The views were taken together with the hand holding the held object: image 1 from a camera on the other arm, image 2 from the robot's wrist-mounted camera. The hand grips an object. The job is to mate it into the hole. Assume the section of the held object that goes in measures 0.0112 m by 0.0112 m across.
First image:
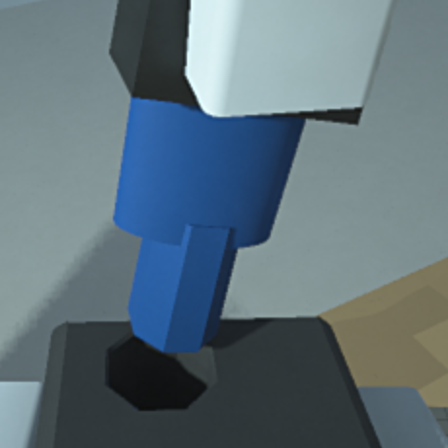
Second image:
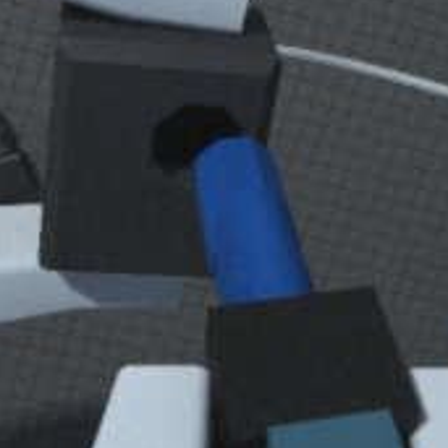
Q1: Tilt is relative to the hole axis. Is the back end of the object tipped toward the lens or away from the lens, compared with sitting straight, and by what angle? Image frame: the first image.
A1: Away from the lens, 5.9°

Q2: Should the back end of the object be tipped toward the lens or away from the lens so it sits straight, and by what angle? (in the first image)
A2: Toward the lens, 5.9°

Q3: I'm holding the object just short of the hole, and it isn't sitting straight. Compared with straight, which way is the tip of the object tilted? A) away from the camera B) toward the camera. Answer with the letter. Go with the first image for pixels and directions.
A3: B

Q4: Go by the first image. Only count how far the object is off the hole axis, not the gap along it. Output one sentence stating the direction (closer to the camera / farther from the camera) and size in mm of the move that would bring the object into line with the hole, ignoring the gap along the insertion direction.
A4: Move it 5 mm closer to the camera.

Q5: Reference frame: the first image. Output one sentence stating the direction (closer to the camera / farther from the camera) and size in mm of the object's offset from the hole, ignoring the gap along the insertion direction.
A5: The object is 5 mm farther from the camera.

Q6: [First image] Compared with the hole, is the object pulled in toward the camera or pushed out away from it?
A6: Pushed out

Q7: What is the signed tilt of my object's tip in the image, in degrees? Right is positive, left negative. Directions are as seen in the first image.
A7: -9.6°

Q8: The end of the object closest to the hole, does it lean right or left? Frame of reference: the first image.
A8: It leans left.

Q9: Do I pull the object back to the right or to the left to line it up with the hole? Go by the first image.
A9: left

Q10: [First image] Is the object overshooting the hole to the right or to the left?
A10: right

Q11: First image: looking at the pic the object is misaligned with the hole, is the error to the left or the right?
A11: to the right
